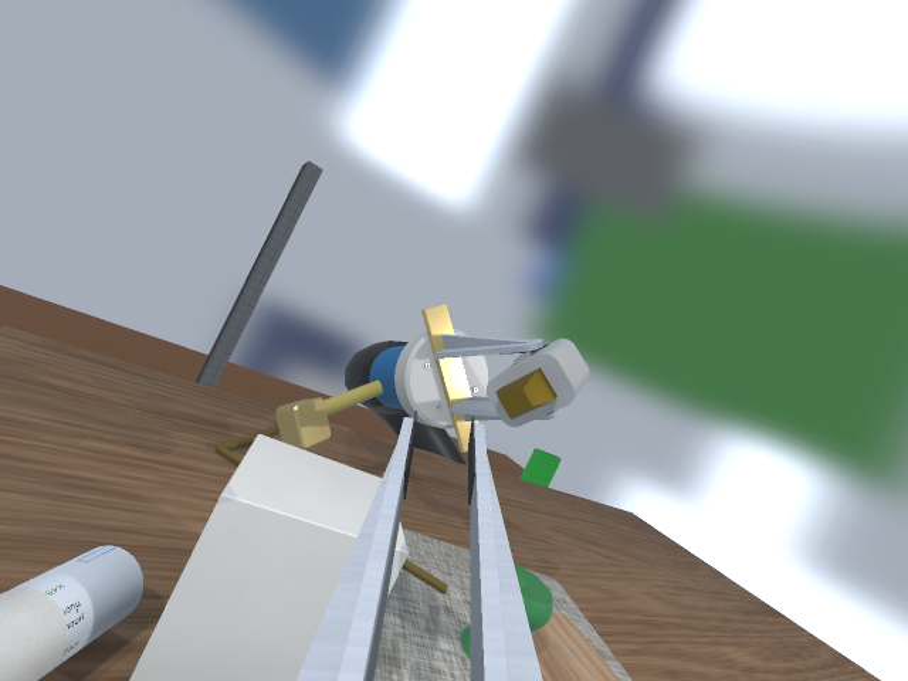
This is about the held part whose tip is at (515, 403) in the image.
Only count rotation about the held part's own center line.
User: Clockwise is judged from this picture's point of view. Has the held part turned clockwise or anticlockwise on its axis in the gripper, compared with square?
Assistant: Anticlockwise
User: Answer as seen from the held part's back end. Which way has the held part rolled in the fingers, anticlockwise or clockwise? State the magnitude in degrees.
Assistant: Clockwise, 17.7 degrees
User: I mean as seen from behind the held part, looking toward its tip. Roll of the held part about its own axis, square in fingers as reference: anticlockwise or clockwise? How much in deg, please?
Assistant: Clockwise, 17.7 degrees
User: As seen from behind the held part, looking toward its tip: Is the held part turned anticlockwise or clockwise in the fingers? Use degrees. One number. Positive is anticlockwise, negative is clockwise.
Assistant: -17.7
